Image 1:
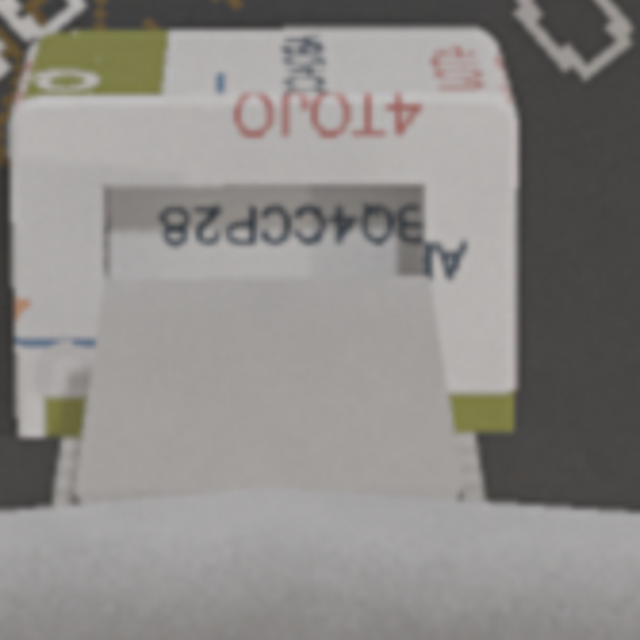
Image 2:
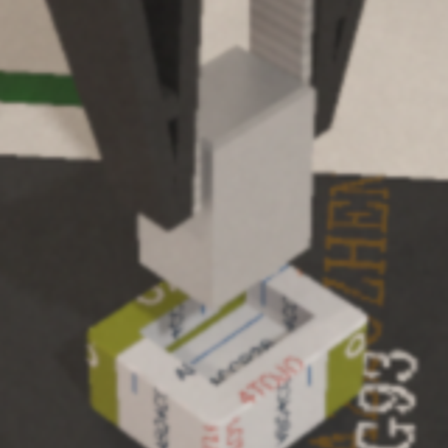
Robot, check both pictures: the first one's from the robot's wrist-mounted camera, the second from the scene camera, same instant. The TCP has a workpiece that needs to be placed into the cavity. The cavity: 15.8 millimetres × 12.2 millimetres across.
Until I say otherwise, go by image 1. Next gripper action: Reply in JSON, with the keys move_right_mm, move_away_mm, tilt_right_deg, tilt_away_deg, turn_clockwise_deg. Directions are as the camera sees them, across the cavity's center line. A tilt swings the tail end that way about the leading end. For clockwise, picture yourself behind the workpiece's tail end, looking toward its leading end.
{"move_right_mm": -0.1, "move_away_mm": -0.2, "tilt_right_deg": 0, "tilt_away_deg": 0, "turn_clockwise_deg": 0}
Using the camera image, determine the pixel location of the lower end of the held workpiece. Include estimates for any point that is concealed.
[267, 387]
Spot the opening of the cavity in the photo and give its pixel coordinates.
[265, 301]
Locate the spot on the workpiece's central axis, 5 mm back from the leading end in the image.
[268, 434]
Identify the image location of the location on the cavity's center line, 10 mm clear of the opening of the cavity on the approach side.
[264, 386]
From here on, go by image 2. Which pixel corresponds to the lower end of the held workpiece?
[225, 258]
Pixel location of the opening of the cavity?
[227, 324]
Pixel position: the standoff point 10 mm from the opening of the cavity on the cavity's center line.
[227, 256]
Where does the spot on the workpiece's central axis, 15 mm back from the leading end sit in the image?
[225, 149]
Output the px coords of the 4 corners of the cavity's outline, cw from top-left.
[138, 331], [238, 265], [316, 316], [216, 386]
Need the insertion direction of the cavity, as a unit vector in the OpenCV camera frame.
[-0.01, 0.74, 0.67]
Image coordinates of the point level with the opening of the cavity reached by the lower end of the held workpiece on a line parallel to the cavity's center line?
[225, 323]
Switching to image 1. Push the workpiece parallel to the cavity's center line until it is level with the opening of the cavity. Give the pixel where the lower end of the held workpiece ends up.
[267, 306]
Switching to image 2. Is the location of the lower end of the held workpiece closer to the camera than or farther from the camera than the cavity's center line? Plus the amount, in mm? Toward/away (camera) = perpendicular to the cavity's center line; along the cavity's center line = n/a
0.1 mm farther
